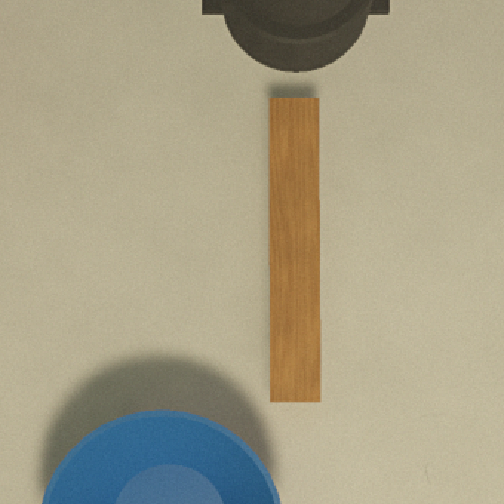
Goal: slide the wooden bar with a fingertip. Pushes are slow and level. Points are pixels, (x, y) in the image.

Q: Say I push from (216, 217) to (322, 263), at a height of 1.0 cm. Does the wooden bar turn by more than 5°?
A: No.
